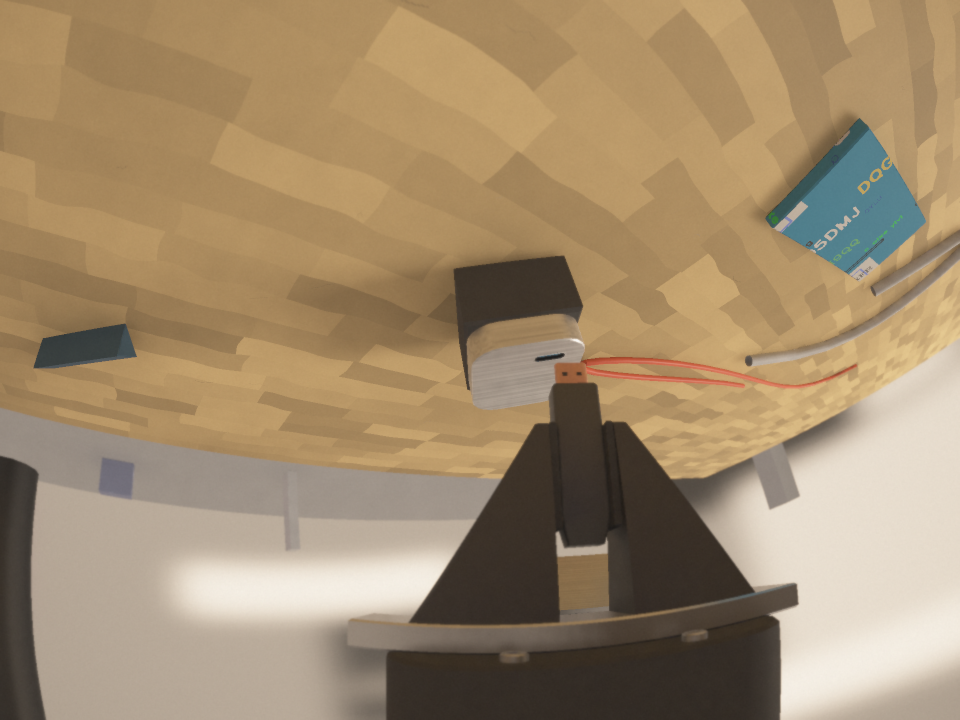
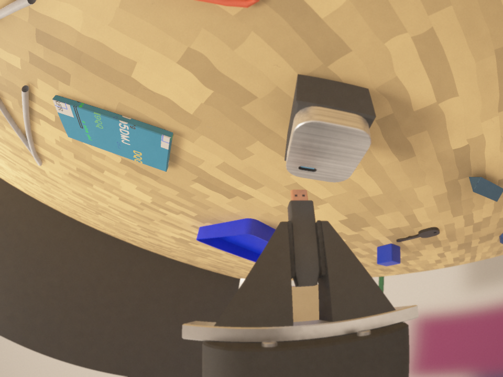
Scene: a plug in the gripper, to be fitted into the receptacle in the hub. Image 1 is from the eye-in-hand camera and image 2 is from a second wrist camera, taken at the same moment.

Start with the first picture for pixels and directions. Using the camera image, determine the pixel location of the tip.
(569, 364)
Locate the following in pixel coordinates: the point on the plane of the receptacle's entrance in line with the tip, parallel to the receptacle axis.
(562, 339)
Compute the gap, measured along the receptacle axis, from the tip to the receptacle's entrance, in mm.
7 mm
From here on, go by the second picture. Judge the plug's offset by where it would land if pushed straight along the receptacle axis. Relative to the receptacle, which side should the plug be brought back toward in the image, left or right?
Right
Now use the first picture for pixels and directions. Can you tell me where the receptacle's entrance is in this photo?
(549, 357)
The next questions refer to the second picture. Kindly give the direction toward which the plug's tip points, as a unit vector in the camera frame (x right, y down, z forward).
[0.00, -0.88, 0.48]
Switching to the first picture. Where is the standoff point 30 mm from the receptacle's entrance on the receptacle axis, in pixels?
(577, 459)
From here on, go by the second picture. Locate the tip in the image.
(298, 190)
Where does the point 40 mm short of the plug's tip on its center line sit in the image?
(305, 273)
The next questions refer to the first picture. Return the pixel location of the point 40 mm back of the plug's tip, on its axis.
(583, 523)
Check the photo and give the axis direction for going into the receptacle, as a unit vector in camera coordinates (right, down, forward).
[-0.17, -0.86, 0.48]
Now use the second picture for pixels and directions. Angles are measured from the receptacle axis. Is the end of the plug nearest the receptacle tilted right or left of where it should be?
left
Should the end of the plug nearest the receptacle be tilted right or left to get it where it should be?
right
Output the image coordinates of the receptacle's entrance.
(307, 169)
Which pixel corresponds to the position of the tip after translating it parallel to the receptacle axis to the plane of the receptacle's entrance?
(299, 177)
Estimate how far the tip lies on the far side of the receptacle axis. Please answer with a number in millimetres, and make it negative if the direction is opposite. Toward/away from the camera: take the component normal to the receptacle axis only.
8
